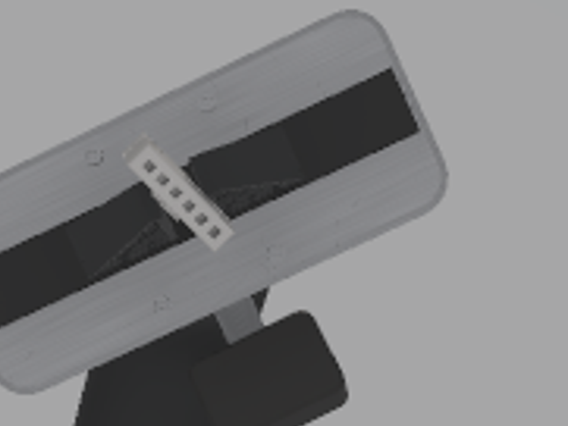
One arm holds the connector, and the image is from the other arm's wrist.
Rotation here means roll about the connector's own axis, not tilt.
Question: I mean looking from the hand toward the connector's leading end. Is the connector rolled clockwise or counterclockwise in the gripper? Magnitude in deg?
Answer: 19° clockwise
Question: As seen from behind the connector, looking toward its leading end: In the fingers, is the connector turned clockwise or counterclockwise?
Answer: Clockwise
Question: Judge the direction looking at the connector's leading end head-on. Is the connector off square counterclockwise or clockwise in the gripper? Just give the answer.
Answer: Counterclockwise
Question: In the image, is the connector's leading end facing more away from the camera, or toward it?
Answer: Toward
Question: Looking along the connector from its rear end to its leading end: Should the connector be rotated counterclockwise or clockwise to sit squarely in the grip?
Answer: Counterclockwise
